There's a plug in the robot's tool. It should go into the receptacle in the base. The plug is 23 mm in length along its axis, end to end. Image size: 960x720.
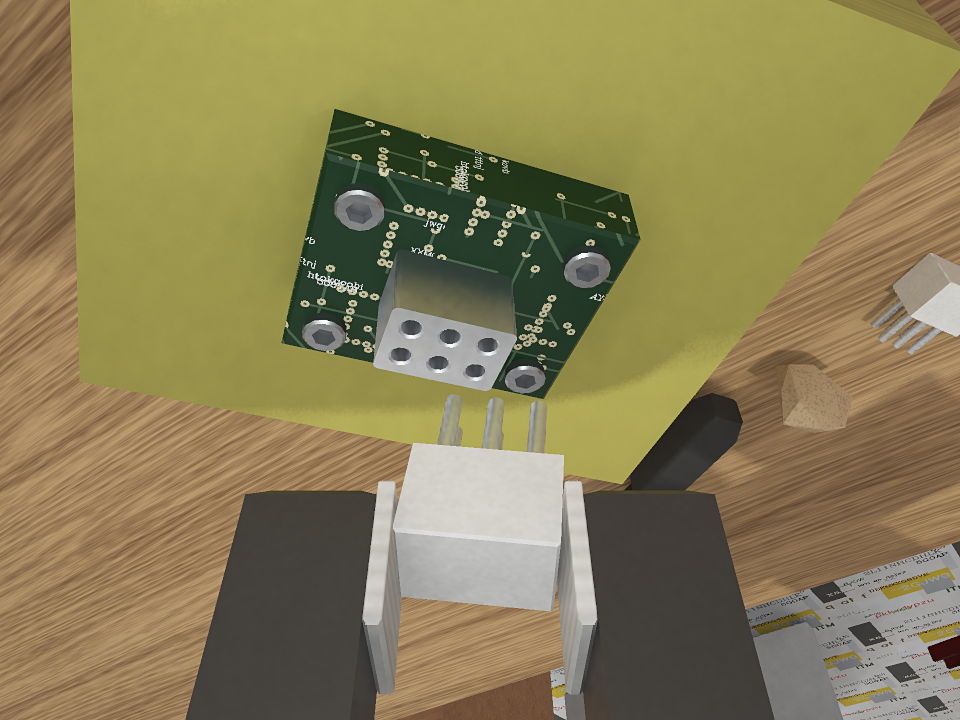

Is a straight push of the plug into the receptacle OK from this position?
Not yet. Swing the plug's rear end 8 degrees right and 7 degrees to the far side, pivoting on its tip. Roll it 19 degrees clockwise, as seen from its rear end. Move the plug 6.3 mm left and 1.9 mm to the near side. Then slide it straight in.
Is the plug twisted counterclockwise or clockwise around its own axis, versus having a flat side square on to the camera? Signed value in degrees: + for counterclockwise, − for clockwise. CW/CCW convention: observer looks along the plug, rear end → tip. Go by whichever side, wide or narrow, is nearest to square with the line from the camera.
+4
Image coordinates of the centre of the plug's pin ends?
(496, 419)
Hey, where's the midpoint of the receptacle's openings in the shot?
(444, 351)
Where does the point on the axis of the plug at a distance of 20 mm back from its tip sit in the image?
(478, 552)
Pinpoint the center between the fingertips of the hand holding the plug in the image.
(479, 521)
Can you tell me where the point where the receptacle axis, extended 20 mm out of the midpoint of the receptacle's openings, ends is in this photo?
(442, 480)
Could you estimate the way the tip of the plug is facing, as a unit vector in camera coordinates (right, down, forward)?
[0.11, -0.62, 0.77]
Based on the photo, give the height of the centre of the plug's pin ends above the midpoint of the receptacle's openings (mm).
9.8 mm
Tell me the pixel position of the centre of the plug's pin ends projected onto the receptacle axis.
(443, 410)
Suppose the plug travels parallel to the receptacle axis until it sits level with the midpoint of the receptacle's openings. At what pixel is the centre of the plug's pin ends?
(493, 360)
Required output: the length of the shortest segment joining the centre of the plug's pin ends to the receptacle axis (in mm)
6.6 mm
